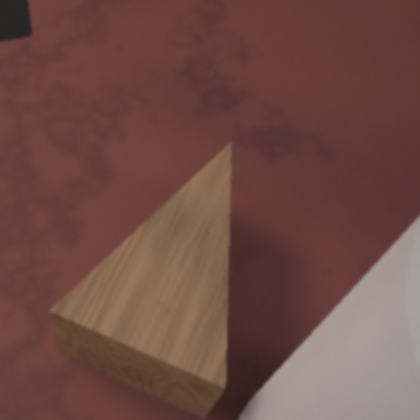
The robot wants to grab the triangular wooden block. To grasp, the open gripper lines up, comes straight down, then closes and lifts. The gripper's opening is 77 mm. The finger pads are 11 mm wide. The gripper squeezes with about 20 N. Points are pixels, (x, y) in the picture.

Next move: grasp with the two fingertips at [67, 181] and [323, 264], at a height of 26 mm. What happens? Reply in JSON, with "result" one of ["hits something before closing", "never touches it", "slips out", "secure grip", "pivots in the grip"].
{"result": "secure grip"}
